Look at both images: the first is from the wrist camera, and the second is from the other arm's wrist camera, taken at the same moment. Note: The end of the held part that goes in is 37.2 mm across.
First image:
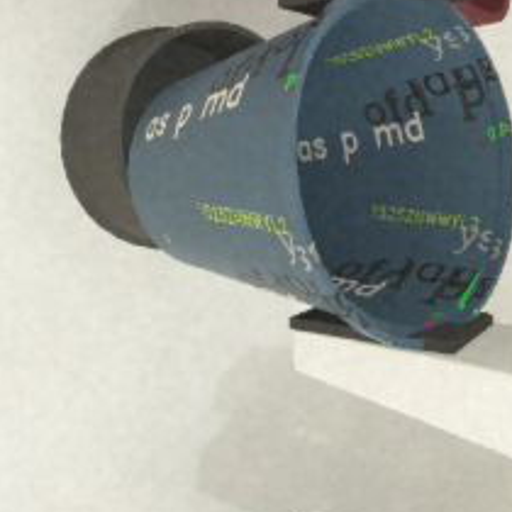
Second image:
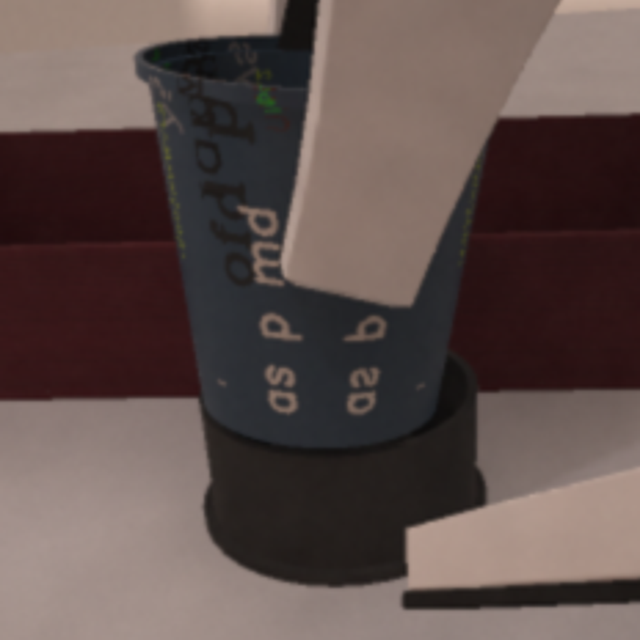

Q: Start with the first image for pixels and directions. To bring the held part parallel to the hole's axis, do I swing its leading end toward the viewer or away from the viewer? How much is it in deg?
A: 4.8° away
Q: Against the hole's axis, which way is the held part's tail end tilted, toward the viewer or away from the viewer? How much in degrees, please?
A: 4.8° away
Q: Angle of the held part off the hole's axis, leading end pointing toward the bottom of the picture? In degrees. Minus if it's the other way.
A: 2.7
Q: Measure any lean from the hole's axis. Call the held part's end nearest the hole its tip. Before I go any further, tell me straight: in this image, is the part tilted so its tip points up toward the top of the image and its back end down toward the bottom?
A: No
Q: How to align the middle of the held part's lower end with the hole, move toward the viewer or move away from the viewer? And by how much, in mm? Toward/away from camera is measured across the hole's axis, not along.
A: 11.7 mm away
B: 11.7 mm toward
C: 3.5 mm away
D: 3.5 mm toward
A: C
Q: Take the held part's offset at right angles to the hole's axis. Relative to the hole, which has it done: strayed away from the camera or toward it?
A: toward
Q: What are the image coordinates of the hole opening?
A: x=222, y=134
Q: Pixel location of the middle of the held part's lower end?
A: x=213, y=169
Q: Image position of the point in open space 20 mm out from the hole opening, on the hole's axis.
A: x=282, y=130
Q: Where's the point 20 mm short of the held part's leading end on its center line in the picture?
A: x=281, y=165
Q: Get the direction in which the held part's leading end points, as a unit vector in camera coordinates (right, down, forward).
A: [-0.65, 0.12, 0.75]
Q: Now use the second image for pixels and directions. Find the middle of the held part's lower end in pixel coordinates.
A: x=320, y=395
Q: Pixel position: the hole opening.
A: x=338, y=386
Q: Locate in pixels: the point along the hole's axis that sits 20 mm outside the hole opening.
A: x=331, y=271
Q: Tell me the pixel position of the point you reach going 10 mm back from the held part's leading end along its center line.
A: x=321, y=336
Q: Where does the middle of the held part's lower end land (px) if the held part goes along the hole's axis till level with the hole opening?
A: x=321, y=408
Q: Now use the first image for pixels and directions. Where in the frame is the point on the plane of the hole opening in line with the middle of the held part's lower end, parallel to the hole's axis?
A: x=207, y=169
